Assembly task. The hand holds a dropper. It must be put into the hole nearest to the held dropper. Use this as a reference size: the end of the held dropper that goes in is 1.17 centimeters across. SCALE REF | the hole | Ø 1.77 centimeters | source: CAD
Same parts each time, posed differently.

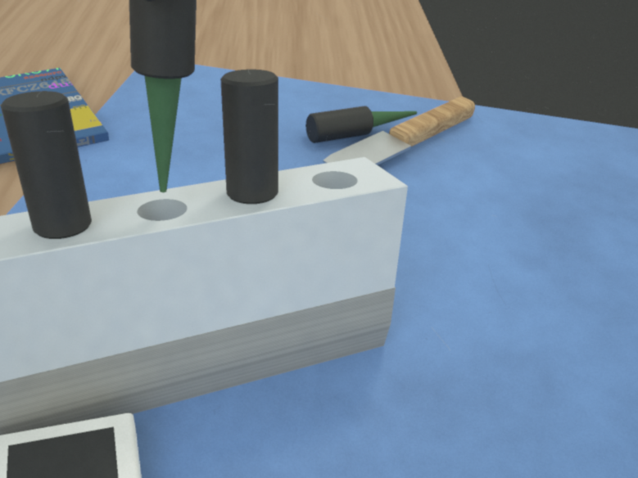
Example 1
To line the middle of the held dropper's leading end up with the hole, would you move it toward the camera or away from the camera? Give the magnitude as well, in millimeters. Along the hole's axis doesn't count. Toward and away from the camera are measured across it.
Away, 2.0 mm

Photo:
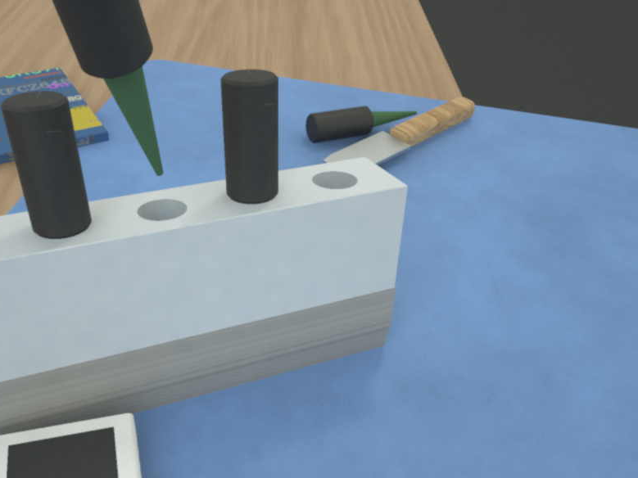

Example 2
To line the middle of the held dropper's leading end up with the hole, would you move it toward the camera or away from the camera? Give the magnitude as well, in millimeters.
Away, 16.5 mm

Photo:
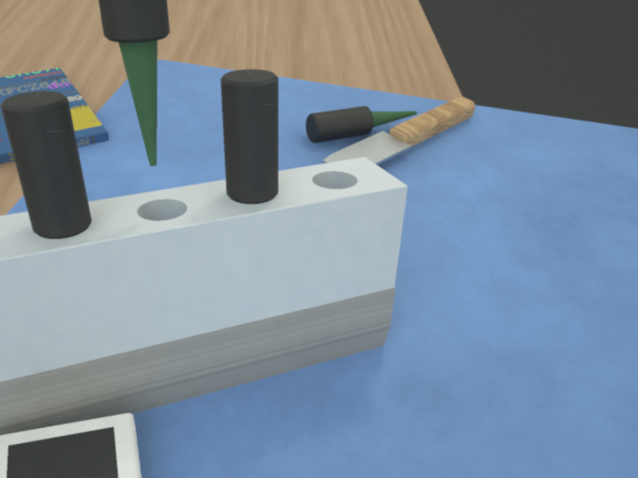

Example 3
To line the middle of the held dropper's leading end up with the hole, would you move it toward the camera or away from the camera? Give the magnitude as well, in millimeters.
Away, 2.6 mm

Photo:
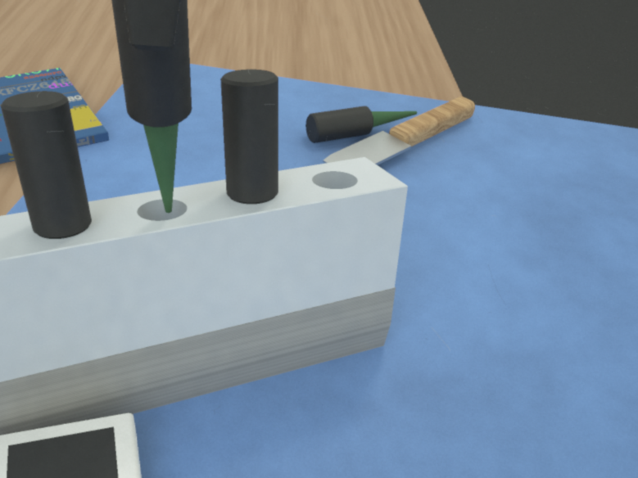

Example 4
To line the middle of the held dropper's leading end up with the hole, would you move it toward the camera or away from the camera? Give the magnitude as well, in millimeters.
Away, 2.5 mm

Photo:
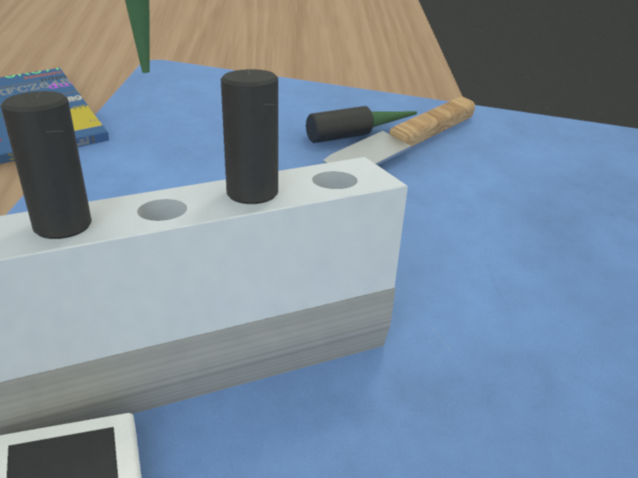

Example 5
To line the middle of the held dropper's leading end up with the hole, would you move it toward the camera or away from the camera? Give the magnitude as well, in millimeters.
0.0 mm

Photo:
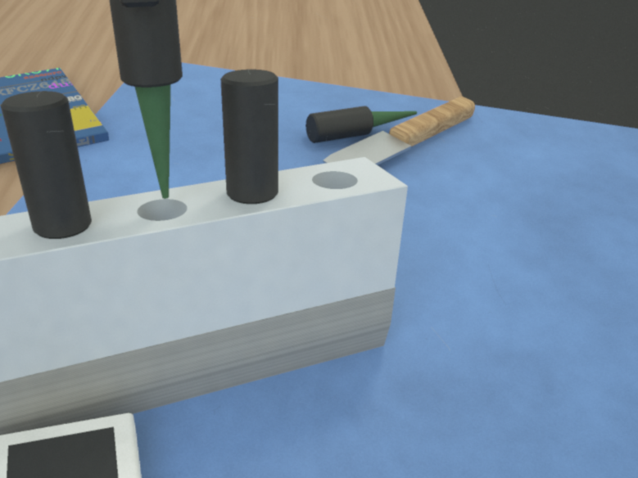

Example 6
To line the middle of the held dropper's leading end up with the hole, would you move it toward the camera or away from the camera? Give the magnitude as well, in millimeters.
Toward, 0.4 mm
